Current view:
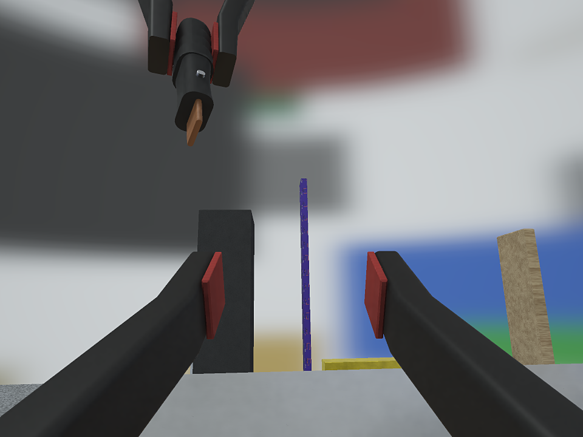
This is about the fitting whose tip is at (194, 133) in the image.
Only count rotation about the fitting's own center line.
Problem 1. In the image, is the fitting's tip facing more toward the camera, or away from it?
toward
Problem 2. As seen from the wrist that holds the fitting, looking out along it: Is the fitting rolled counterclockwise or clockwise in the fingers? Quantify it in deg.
counterclockwise, 9°
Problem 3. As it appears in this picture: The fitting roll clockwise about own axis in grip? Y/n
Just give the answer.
yes
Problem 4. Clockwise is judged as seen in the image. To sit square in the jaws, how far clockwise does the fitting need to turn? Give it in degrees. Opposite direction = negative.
-9
